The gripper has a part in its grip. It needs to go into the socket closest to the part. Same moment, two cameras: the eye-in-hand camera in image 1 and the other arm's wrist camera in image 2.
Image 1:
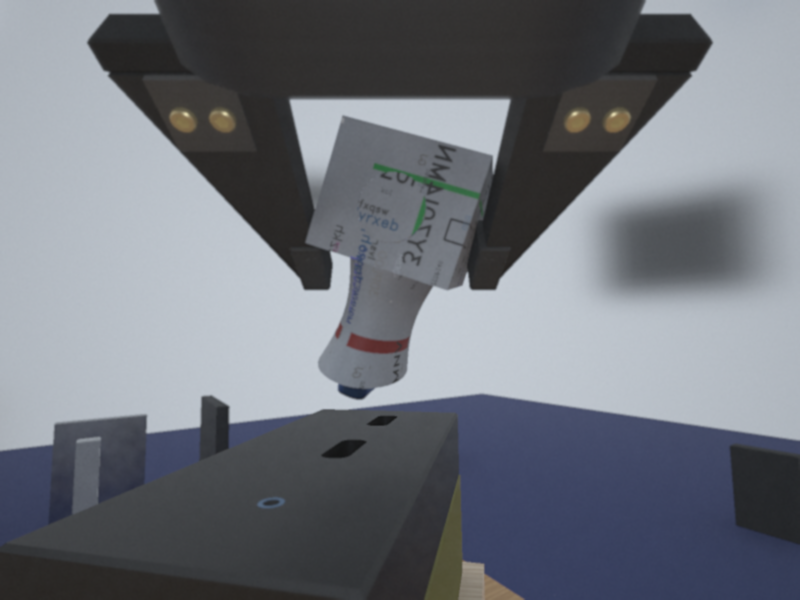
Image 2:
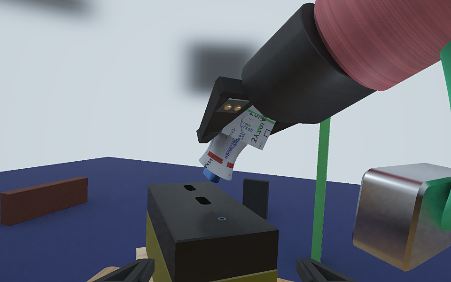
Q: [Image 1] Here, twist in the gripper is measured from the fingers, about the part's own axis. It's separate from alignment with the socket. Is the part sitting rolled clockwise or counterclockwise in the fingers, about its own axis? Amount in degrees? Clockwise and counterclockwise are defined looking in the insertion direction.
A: 13° clockwise
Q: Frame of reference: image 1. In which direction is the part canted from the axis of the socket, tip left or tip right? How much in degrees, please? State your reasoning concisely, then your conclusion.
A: Tip at (358, 387)
50 mm back along its center line: (403, 247)
If it were straight, that would be at (358, 244)
The difference has a component of 42.7 px right
At about 2.92 px/mm, that's 42.7 / 2.92 = 14.6 mm
Its top leans asin(14.6 / 50) = 17° that way, so its tip points left
Answer: 17° left
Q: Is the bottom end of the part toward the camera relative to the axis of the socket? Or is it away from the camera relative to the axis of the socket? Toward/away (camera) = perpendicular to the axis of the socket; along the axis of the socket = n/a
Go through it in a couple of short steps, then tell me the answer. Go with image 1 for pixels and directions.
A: Image 1: tip at (358, 387), socket at (345, 448)
Image 2: tip at (210, 177), socket at (202, 200)
Let g be the gap along the axis, d the offset away from image 1's camera, and s the offset to the right in image 1
s ≈ 4.7 mm
In image 1 it looks 19.5 mm out along the axis: 0.97 g + 0.25 d = 19.5
In image 2 it looks 5.8 mm across the axis (right is positive): -0.61 d + 0.79 s = 5.8
Solving: g = 21.0 mm, d = -3.4 mm
Answer: toward
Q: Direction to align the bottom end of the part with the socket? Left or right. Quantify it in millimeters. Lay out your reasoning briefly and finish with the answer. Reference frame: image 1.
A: Tip at (358, 387), socket at (345, 448)
Gap along the axis ≈ 21.1 mm
Pushed straight in, it lands at (358, 450)
Its miss has a component of 13.7 px right
Scale that way ≈ 2.94 px/mm
Offset = 13.7 / 2.94 = 4.7 mm
Answer: 4.7 mm left
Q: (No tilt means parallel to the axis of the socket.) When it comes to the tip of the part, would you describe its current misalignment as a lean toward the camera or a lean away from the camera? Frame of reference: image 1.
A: Away
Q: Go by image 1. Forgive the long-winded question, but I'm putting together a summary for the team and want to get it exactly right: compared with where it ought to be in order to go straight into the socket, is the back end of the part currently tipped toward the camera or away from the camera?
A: Toward
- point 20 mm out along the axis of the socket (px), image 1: (345, 389)
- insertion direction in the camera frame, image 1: [0.01, 1.00, -0.09]
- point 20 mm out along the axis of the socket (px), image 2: (203, 178)
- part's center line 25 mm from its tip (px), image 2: (221, 153)
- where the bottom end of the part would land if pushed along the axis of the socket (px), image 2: (209, 200)
